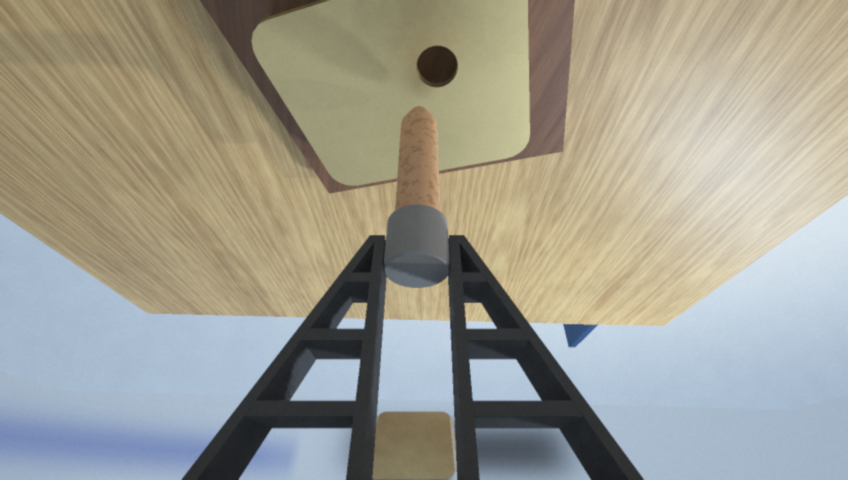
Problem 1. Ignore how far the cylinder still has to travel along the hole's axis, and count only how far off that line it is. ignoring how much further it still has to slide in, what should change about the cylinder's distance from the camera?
make it closer
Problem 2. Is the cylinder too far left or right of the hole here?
left
